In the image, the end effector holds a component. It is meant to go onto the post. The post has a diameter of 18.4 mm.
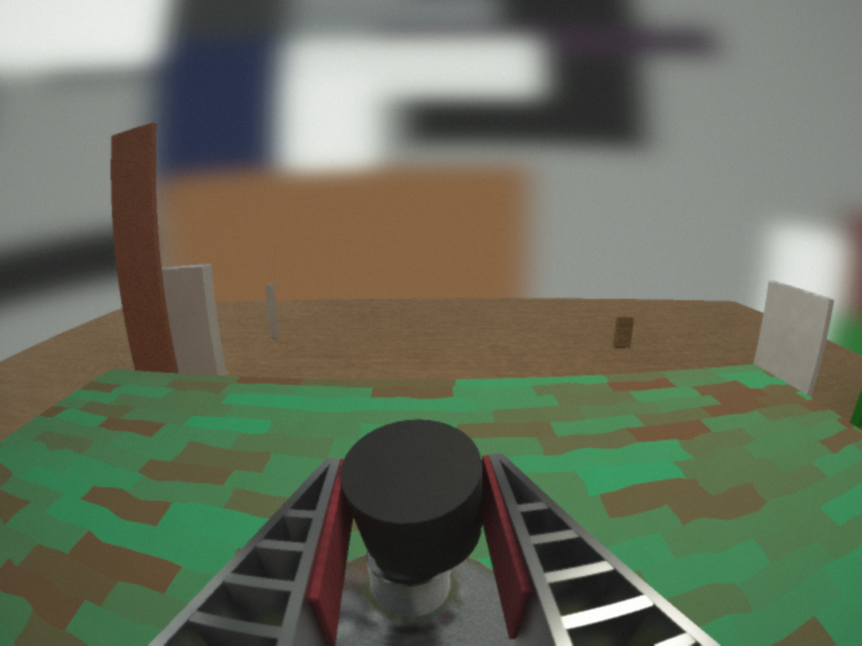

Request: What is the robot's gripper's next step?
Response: Swing the component's tail end 5 degrees to the right and 11 degrees away from the viewer, pivoting on its lower end. Shift the component 3 mm to the left and 2 mm away from the viewer. Then slide it straight on.
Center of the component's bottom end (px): [421, 525]
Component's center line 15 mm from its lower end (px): [412, 478]
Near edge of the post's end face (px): [409, 585]
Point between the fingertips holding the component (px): [415, 485]
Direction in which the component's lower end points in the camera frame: [0.09, 0.89, 0.45]
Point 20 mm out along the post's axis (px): [404, 485]
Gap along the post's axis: 11 mm
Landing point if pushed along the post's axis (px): [422, 560]
